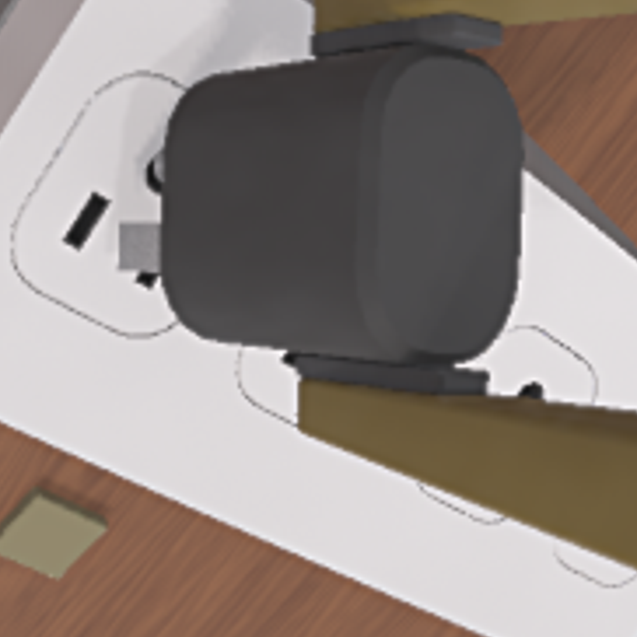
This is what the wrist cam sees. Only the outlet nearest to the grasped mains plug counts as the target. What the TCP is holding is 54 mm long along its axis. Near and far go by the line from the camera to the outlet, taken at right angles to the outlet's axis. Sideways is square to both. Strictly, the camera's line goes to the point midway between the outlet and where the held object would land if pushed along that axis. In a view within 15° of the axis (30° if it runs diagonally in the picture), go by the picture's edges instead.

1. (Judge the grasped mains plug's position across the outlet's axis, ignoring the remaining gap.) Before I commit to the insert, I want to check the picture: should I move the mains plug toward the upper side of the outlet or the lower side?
Move it toward the lower side in the picture.
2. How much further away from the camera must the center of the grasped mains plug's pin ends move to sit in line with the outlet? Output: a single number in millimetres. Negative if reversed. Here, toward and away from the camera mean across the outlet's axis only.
0
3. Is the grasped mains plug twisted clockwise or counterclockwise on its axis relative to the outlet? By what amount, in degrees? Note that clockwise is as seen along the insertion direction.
Counterclockwise, 23 degrees
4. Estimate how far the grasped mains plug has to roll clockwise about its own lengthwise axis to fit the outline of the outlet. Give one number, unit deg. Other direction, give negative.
+23
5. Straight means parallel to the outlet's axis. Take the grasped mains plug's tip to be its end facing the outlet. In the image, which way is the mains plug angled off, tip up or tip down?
Tip down
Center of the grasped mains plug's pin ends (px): (164, 210)
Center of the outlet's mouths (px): (143, 209)
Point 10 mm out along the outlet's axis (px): (173, 234)
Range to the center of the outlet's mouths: 19.1 cm
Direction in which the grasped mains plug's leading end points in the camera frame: [-0.51, -0.06, 0.86]
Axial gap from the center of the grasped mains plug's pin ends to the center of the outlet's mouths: 4 mm
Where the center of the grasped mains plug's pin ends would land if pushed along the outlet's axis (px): (153, 200)
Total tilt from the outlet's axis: 21 degrees
